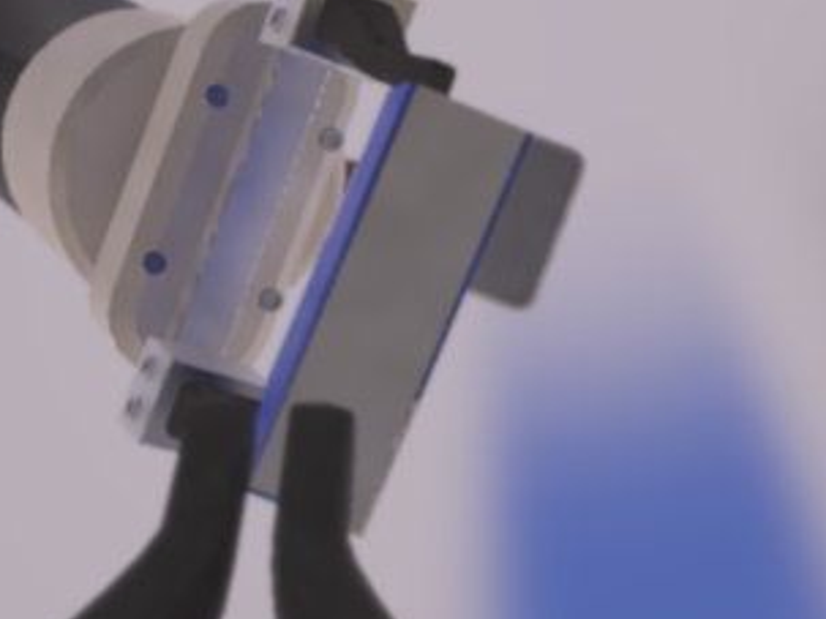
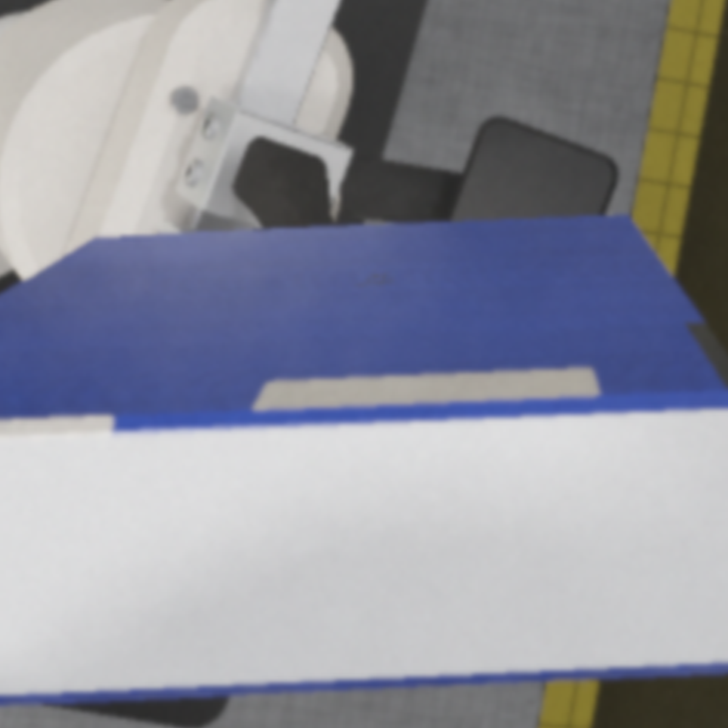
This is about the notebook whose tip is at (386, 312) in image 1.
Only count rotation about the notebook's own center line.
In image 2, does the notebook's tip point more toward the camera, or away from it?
away
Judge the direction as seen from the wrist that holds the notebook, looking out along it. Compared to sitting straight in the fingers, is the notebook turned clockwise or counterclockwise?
counterclockwise
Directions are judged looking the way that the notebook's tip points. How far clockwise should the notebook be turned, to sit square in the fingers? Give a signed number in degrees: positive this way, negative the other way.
2
